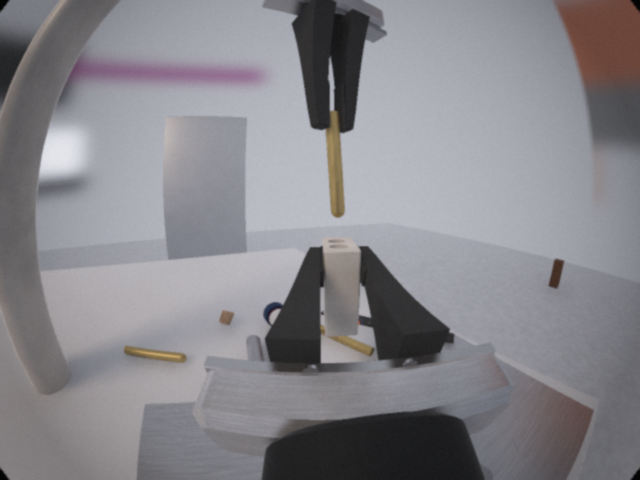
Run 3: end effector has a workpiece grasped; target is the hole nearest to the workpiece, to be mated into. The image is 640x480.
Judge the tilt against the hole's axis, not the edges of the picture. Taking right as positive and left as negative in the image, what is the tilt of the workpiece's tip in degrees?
3°

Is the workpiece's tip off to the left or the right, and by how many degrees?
The right, 3°

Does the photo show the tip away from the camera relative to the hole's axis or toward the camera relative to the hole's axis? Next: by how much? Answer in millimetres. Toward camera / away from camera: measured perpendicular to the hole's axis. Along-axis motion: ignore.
Hard to tell from this view: probably between 5.0 mm toward and 11.0 mm away. I'd look again from closer, or from another side.
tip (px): (338, 217)
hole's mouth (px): (336, 241)
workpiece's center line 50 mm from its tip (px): (334, 149)
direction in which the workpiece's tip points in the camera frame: [0.07, 0.97, 0.22]
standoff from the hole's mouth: 17.0 mm
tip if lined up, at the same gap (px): (336, 218)
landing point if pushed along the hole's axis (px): (338, 240)
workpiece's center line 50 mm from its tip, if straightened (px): (337, 150)
